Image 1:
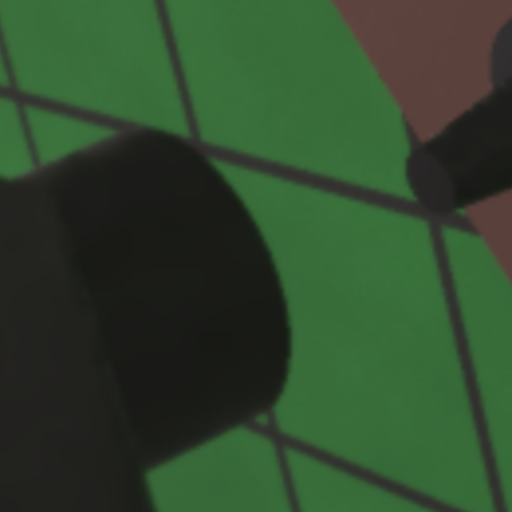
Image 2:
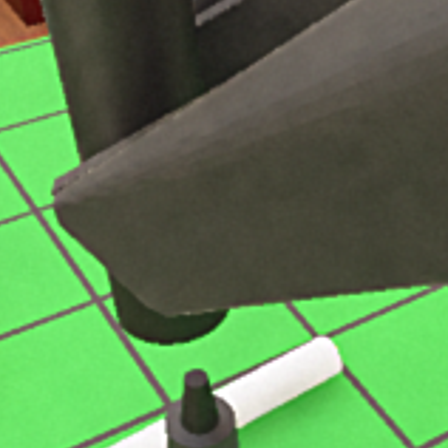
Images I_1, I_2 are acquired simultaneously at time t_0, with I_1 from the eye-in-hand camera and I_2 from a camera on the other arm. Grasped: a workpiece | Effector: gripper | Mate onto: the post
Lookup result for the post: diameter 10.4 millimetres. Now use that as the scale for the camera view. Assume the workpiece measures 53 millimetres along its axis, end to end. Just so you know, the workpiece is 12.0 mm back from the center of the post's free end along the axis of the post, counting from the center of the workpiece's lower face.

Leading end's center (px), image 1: (194, 270)
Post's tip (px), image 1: (429, 183)
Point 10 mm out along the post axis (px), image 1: (255, 282)
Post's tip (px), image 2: (195, 377)
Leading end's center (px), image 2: (174, 307)
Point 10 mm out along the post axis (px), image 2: (190, 322)
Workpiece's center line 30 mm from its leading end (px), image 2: (132, 75)
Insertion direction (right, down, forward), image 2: [-0.06, 0.68, 0.73]
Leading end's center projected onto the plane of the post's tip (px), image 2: (182, 374)
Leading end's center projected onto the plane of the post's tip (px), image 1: (405, 153)

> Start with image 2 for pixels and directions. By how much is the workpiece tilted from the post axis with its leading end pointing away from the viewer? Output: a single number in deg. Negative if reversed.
-3

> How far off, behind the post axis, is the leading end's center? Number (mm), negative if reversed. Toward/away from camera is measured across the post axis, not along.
1

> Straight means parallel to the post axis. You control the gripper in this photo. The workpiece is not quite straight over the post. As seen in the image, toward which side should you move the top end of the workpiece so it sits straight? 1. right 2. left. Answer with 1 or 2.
1
